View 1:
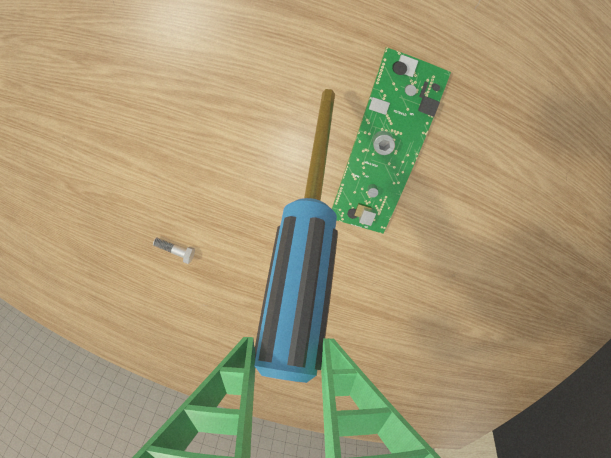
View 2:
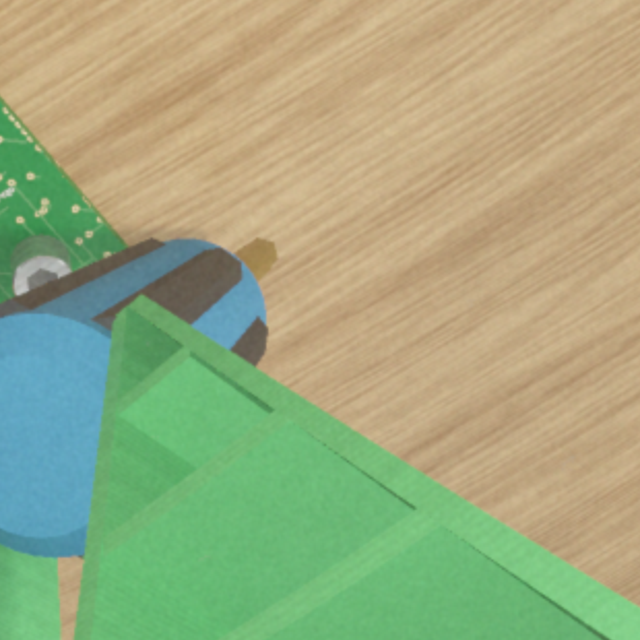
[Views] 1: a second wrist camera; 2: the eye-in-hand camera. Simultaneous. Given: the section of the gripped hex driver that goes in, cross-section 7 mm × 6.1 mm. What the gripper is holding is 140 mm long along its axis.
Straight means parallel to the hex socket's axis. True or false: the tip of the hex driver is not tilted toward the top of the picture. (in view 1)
False

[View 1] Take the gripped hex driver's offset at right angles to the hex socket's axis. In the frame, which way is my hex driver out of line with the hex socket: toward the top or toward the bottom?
top

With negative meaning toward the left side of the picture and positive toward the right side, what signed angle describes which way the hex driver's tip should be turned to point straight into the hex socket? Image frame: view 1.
-3°

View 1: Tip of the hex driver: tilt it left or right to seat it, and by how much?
Left by 3°

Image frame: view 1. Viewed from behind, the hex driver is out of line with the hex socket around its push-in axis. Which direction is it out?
Counterclockwise

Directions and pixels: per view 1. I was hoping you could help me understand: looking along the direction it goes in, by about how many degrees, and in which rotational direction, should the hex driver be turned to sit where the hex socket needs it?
12° clockwise

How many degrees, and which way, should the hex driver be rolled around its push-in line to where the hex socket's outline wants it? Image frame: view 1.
12° clockwise.

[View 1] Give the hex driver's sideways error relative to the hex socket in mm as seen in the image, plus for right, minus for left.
-33 mm

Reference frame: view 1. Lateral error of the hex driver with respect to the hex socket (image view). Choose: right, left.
Left
